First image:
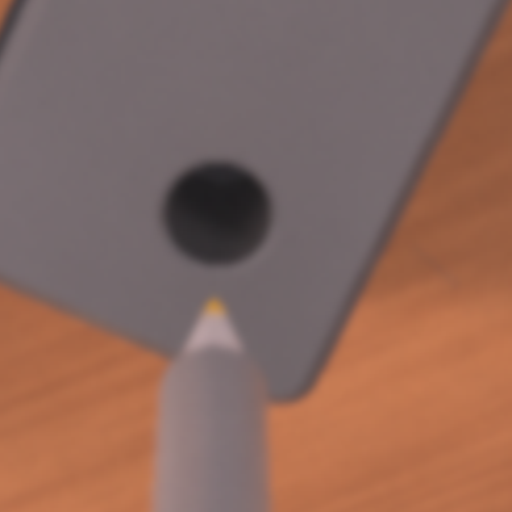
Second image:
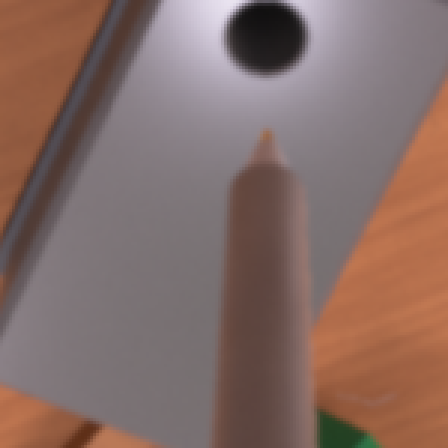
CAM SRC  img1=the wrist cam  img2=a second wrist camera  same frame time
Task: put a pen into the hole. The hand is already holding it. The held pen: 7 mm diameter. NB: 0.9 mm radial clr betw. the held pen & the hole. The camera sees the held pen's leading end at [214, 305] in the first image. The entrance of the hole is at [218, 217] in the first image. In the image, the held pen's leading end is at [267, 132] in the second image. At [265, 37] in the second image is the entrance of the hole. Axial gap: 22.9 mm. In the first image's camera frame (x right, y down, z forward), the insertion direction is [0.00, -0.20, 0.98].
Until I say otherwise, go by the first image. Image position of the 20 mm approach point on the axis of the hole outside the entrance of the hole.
[214, 304]
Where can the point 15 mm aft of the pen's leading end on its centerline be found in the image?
[213, 396]
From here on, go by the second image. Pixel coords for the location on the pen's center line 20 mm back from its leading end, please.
[266, 223]
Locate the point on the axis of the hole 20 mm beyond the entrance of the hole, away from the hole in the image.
[267, 110]
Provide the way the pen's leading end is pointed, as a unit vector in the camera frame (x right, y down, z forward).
[-0.01, -0.24, 0.97]
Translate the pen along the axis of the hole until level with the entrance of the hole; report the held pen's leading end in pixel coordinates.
[265, 45]
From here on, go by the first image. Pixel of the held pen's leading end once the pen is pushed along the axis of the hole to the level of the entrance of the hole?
[219, 205]
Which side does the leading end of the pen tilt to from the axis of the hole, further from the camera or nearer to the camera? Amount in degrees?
2 degrees nearer
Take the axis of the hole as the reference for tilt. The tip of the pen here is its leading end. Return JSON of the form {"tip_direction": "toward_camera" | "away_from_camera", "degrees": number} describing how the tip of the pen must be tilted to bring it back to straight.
{"tip_direction": "away_from_camera", "degrees": 2}
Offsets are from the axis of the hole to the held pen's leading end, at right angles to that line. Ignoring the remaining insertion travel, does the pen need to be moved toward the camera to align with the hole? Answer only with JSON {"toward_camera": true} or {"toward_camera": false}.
{"toward_camera": false}
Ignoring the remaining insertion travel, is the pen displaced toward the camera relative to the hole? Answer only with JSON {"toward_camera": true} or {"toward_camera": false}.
{"toward_camera": true}
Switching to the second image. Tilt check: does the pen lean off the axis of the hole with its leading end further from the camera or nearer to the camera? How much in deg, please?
2 degrees further
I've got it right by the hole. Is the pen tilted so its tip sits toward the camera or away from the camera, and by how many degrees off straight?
Tip away from the camera, 2°
